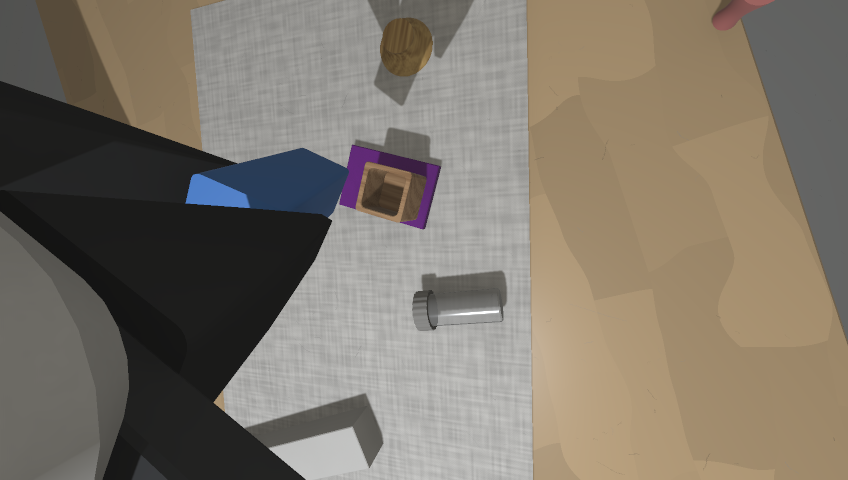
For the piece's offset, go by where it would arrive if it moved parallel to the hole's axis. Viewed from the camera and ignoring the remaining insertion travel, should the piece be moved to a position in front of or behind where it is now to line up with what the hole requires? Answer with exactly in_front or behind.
in_front
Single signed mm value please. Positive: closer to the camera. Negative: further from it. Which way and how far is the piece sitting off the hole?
-3.6
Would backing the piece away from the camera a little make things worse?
Yes
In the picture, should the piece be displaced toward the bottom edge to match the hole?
Yes
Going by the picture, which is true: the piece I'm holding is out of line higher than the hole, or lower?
higher
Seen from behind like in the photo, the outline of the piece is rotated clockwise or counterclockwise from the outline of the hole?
clockwise
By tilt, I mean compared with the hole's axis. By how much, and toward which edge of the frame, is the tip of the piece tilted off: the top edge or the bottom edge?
13° toward the top edge
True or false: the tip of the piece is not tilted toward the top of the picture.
False
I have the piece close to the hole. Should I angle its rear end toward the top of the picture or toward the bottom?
Top
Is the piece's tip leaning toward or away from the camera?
It's leaning away from the camera.
